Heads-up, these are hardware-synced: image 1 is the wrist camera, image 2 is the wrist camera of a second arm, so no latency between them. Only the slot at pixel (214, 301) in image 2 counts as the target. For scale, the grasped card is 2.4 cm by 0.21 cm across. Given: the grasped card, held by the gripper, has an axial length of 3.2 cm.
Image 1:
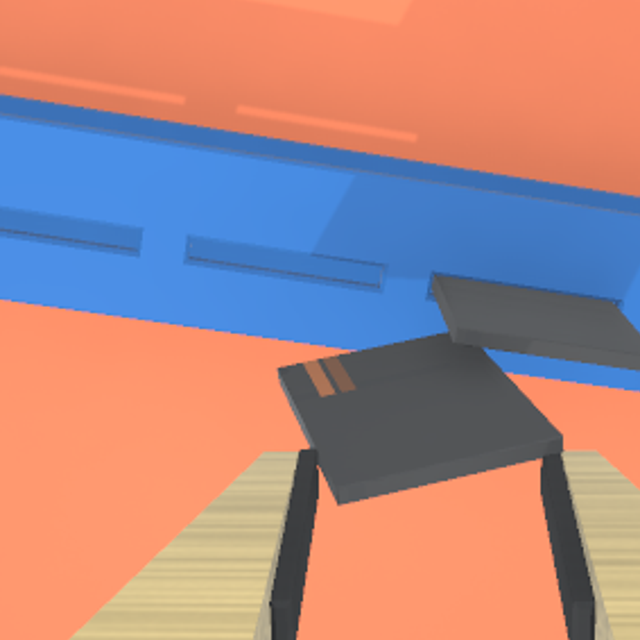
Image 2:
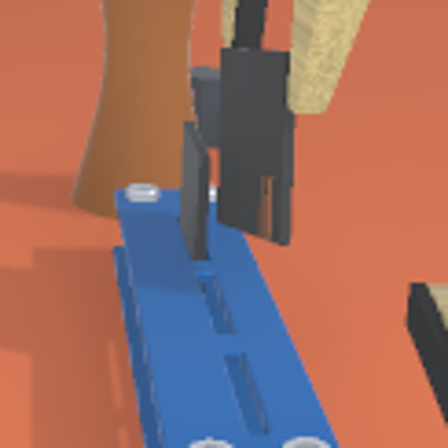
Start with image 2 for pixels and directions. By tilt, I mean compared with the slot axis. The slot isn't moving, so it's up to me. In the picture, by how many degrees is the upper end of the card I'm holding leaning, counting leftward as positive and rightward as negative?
2°
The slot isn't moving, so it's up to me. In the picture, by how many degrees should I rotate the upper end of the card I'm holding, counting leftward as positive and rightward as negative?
-2°
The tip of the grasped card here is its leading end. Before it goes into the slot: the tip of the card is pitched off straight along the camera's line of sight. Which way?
Toward the lens
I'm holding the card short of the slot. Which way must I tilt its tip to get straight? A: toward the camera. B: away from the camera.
B
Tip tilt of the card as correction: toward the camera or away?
As correction, the tip should be tilted 10° away from the camera.
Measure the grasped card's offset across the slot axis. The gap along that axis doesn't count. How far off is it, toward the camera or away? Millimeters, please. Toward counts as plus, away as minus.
-13 mm
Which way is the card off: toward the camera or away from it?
Away from the camera, 13 mm.
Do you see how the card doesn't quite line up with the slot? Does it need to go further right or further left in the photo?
It needs to go further left.
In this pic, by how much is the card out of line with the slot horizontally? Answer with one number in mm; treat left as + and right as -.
-6 mm
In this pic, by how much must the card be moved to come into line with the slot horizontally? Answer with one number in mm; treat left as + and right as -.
+6 mm
